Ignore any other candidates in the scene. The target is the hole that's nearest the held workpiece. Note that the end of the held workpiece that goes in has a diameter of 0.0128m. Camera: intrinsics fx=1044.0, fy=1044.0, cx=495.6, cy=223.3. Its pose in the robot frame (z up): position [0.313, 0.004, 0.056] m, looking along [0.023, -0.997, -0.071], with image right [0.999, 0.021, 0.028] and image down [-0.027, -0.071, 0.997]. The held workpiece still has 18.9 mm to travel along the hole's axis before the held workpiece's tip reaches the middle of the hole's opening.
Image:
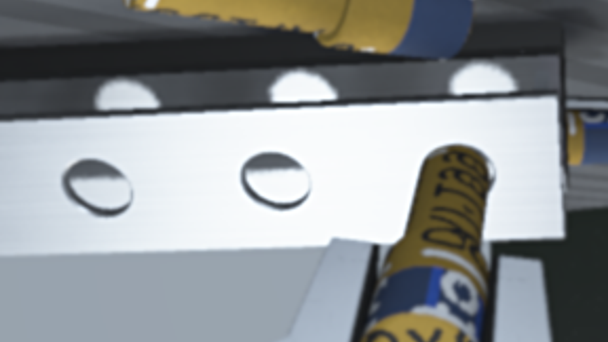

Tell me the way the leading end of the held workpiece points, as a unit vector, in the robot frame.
[0.09, -0.80, -0.59]
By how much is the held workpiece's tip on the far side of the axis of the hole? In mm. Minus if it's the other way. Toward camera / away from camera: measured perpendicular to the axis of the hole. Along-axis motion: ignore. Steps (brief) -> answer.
Leading end at (454,176), hole at (459,174)
Gap along the axis ≈ 18.9 mm
Pushed straight in, it lands at (462,123)
Its miss has a component of 51.2 px closer to the camera
Scale that way ≈ 4.39 px/mm
Offset = 51.2 / 4.39 = 11.7 mm
=> -11.7
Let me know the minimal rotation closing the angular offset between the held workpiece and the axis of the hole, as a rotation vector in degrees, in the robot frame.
[3, 1, 0]
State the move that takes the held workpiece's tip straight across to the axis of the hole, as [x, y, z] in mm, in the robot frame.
[-1.0, -7.4, 9.0]
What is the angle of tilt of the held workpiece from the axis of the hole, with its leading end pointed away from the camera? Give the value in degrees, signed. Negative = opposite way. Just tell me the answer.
+3
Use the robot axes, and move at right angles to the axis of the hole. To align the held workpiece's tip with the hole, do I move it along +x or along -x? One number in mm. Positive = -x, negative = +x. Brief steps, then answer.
Move right ≈ 0.8 mm, along [0.98, -0.03, 0.17]
Move farther from the camera ≈ 11.6 mm, along [-0.15, -0.63, 0.76]
x: 0.8 × 0.98 + 11.6 × -0.15 = -1.0 mm
=> +1.0
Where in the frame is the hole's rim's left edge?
(425,169)
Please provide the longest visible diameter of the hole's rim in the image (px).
68
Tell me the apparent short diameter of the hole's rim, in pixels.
57
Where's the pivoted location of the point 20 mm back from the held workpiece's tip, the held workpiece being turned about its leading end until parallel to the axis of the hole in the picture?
(444,242)
